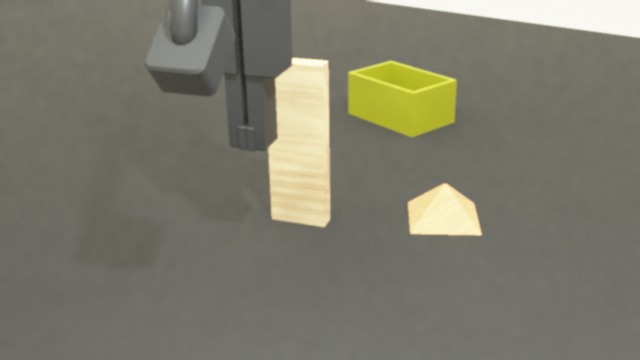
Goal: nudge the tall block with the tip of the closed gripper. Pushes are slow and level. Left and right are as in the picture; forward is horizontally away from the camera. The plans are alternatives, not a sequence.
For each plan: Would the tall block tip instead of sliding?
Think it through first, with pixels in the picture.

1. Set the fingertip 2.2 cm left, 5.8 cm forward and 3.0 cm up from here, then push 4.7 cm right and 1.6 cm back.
Center of mass: [298, 143]
Path: [227, 75] to [291, 81]
The push is 11.0 cm up, and the edge of the base is 2.1 cm past the center of mass.
Tipping takes table friction over about 0.2, and most tables have more.
Answer: Yes.

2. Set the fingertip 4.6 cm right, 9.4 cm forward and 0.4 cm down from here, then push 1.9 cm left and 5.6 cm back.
Center of mass: [298, 143]
Path: [322, 102] to [295, 128]
The push is 7.6 cm up, and the edge of the base is 0.7 cm past the center of mass.
Tipping takes table friction over about 0.1, and most tables have more.
Answer: Yes.
